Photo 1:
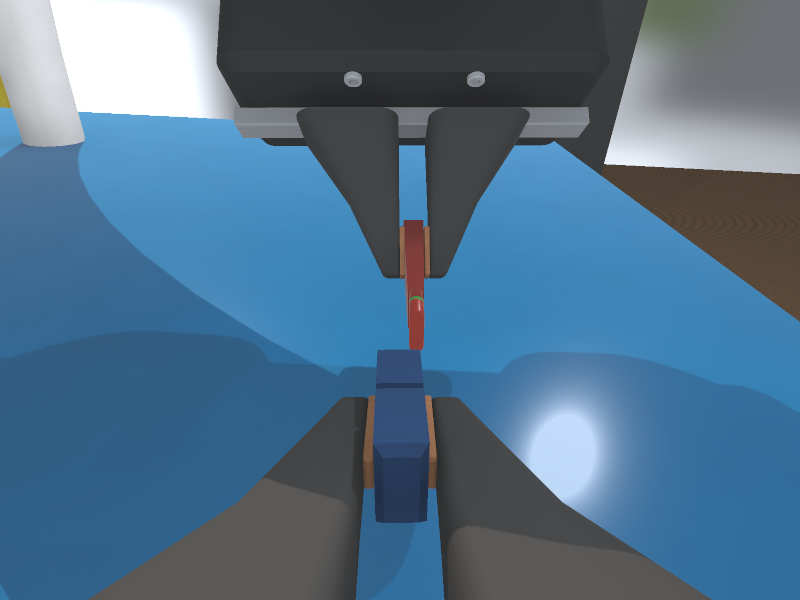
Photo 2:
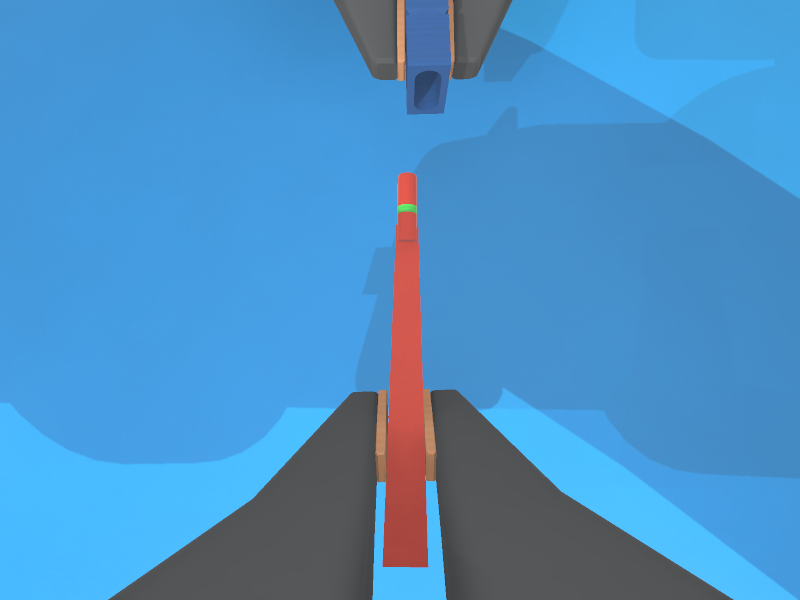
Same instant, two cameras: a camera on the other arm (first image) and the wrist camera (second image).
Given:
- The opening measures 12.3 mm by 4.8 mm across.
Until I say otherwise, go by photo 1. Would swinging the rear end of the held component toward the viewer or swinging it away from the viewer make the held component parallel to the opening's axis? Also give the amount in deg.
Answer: 0 deg
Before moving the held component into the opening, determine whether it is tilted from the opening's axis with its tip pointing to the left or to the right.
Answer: left
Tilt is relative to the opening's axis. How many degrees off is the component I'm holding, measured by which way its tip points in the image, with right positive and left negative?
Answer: -2°
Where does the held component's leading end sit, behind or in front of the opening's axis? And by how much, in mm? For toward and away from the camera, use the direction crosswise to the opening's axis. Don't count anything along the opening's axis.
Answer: 0 mm
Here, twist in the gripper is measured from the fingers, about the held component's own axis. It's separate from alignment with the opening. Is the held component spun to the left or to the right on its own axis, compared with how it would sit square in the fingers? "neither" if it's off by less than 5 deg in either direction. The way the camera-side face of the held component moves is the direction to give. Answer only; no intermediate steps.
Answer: neither
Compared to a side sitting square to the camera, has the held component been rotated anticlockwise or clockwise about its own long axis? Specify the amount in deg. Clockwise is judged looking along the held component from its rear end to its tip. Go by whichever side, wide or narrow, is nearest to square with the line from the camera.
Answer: 3 deg anticlockwise
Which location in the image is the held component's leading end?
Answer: (416, 332)
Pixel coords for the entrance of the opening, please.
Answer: (398, 384)
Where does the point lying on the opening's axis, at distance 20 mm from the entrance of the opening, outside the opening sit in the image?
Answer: (397, 329)
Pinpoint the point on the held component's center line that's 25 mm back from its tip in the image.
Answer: (414, 284)
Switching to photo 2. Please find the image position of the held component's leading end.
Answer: (407, 184)
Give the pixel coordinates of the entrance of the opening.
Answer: (427, 91)
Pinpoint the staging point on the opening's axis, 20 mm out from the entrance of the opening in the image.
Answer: (430, 194)
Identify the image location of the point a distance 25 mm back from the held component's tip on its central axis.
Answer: (406, 323)
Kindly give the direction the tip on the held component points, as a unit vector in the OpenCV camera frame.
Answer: [0.01, -0.99, 0.16]
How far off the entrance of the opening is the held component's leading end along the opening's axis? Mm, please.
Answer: 18 mm
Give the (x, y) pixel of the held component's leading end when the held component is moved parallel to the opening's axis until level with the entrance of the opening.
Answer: (404, 91)
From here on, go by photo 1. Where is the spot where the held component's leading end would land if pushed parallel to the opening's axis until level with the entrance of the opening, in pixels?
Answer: (421, 382)
